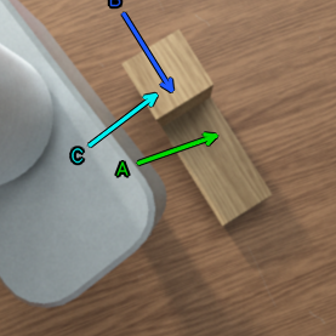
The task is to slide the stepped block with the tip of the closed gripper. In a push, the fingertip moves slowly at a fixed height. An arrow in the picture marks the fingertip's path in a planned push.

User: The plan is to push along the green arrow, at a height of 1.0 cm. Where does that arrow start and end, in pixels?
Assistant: From (138, 163) to (215, 135)

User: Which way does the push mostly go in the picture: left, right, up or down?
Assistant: right

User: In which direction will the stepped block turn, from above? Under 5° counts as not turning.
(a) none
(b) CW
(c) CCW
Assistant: c
